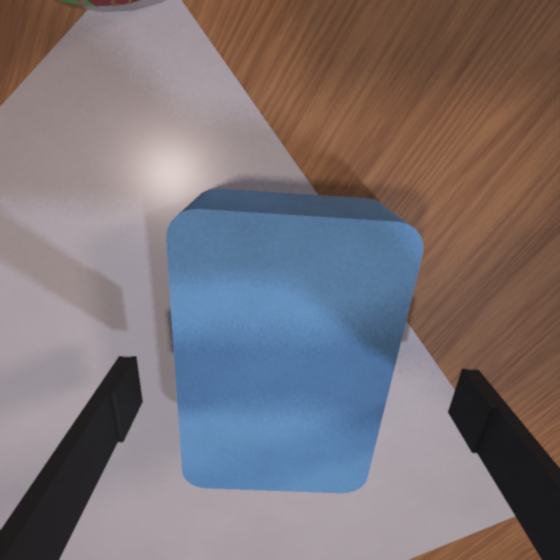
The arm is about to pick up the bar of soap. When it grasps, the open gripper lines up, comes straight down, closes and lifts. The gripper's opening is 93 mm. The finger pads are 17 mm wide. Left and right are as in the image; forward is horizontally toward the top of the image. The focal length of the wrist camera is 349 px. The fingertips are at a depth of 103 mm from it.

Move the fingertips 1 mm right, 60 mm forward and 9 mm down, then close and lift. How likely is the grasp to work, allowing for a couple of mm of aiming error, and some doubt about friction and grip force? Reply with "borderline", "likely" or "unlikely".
unlikely

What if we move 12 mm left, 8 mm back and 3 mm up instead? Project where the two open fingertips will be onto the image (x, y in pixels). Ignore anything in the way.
(102, 408) and (414, 418)

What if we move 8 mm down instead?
(149, 362) and (442, 373)
